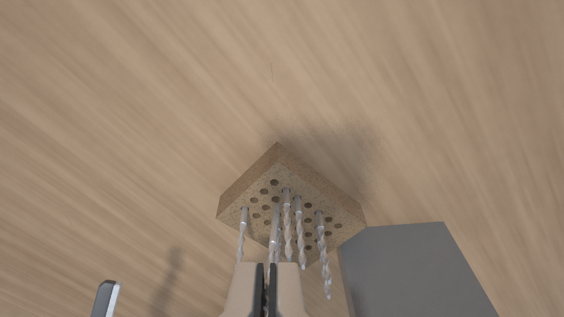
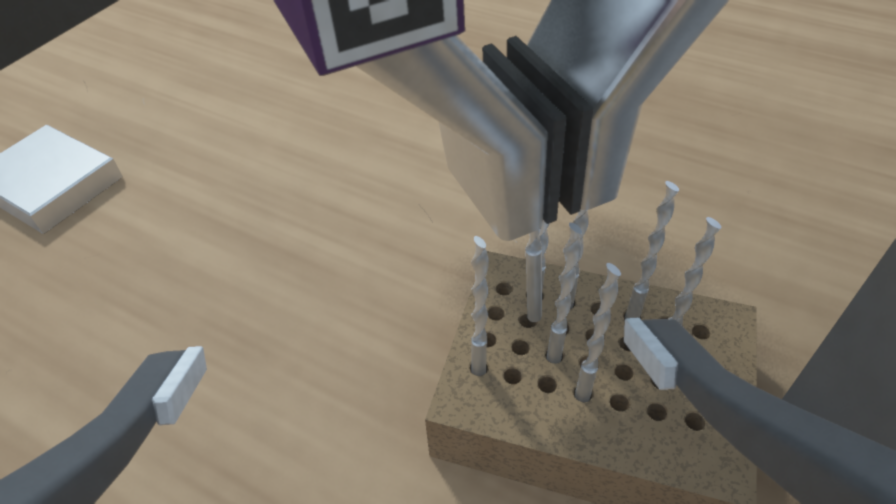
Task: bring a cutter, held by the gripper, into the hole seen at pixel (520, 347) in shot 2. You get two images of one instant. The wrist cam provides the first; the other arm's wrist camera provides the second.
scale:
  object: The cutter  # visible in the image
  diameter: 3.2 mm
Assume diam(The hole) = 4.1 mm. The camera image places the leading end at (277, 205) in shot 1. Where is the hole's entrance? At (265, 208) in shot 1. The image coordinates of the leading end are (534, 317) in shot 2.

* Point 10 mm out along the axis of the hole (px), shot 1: (265, 222)
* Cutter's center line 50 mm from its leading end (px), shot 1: (266, 296)
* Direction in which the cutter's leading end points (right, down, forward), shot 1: [0.07, -0.57, 0.82]
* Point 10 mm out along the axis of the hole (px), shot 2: (523, 321)
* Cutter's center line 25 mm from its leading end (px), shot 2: (533, 247)
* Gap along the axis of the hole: 2.7 mm
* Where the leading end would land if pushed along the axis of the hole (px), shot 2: (533, 323)
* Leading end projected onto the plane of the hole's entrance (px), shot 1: (277, 201)

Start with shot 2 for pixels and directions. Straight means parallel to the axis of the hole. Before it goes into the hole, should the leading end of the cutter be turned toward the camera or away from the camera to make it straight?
toward

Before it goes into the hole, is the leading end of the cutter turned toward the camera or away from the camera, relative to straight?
away

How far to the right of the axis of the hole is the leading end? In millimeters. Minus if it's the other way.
2.4

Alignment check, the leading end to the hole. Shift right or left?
Left

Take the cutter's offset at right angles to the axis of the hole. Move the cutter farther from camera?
No

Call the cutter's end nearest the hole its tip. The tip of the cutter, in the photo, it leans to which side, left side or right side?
right

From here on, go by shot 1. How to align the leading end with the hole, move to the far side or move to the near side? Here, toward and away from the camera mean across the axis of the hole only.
Far side
